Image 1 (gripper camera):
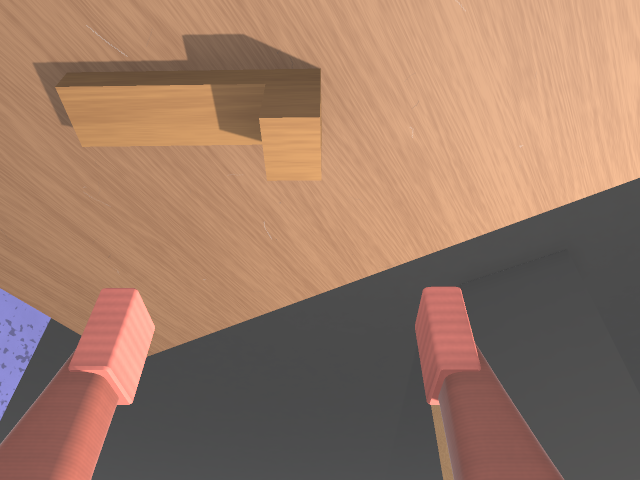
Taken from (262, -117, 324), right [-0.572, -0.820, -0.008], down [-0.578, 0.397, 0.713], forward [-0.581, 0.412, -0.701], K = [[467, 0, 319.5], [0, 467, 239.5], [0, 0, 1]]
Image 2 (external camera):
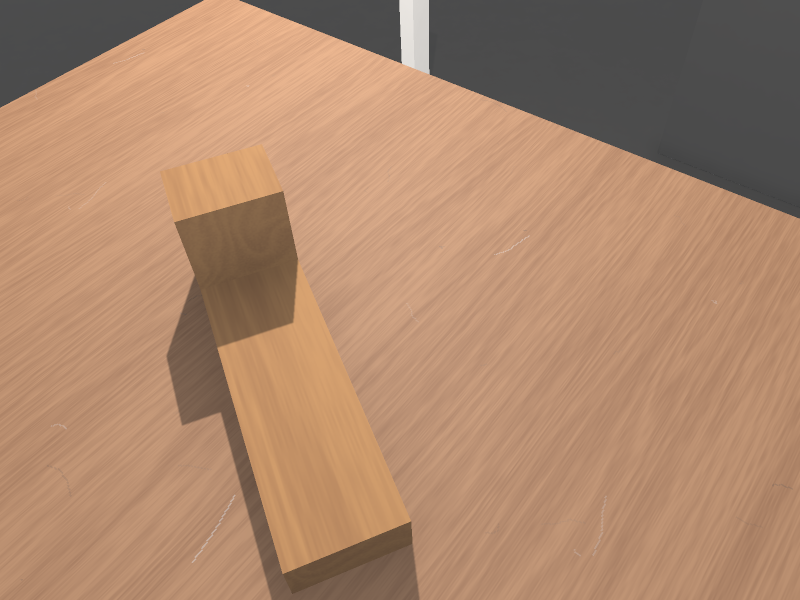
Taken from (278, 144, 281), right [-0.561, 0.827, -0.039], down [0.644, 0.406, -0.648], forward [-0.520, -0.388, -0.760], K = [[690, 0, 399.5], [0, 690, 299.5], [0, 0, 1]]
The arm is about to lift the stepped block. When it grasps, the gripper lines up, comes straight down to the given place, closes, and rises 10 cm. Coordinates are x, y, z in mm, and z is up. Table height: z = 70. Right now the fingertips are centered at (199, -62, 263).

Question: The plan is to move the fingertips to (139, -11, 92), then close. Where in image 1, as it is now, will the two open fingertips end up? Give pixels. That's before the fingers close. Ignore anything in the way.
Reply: (246, 153) and (345, 152)

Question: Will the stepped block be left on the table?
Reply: No.

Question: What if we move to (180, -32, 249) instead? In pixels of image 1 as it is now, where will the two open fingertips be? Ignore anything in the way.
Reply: (143, 335) and (346, 335)

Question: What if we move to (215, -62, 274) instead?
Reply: (62, 313) and (386, 312)
